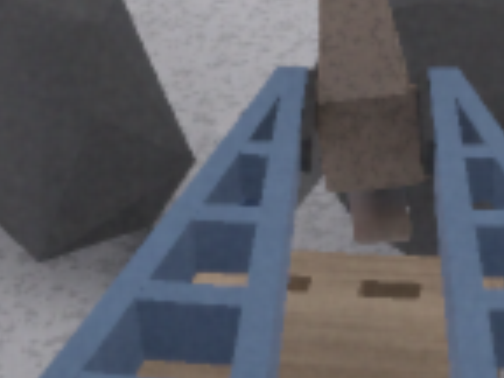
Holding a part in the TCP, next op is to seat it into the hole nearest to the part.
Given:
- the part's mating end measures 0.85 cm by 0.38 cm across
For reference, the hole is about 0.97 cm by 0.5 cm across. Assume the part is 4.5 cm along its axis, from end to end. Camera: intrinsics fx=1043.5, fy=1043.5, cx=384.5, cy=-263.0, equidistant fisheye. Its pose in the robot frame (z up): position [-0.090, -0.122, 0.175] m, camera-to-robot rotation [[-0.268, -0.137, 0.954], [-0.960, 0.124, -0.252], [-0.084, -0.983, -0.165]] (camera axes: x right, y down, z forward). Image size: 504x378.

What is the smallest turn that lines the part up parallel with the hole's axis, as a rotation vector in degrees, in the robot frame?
[2, -13, -1]

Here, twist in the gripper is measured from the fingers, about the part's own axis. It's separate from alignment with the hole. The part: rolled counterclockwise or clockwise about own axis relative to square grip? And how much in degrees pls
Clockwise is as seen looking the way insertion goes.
Unclear from this view: somewhere between 18 degrees clockwise and 12 degrees counterclockwise. A closer look or another angle would help.

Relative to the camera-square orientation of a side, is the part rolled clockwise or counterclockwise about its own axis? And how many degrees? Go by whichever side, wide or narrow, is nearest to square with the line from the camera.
Hard to tell from this view: probably between 27 degrees clockwise and 2 degrees counterclockwise. A closer look or another angle would help.

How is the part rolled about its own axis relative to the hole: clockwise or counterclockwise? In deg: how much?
Hard to tell from this view: probably between 13 degrees clockwise and 17 degrees counterclockwise. A closer look or another angle would help.

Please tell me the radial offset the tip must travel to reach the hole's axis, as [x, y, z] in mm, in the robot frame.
[2.1, -1.1, -0.3]

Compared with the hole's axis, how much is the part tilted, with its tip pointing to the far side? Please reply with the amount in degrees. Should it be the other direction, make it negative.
-12

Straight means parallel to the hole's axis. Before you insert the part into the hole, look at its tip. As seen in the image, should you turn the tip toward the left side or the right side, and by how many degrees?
The left side, 5 degrees

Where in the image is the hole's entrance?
[389, 289]

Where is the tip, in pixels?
[384, 240]

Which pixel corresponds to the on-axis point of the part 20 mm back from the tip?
[367, 114]

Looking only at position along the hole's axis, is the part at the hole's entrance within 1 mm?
No

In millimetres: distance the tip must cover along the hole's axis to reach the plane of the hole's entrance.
10.7 mm

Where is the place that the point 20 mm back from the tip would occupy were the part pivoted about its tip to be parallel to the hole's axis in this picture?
[378, 122]

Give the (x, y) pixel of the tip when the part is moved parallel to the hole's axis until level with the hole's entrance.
[386, 297]
